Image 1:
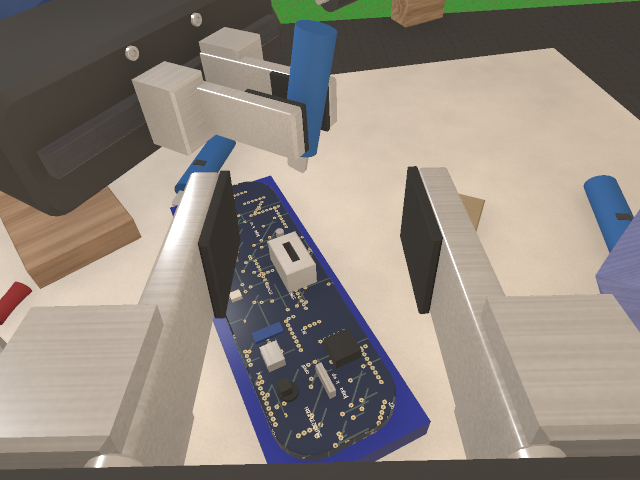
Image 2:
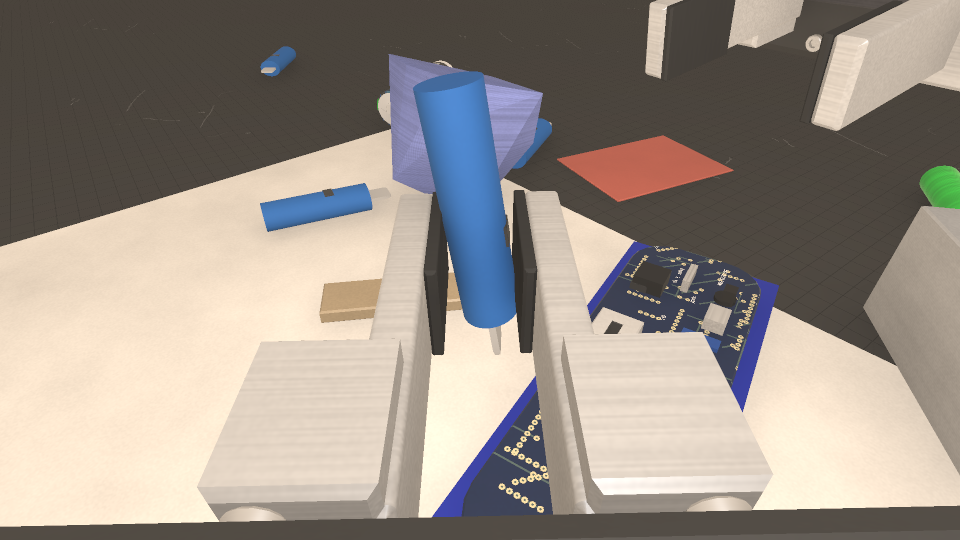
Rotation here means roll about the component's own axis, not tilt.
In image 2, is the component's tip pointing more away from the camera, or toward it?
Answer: Away
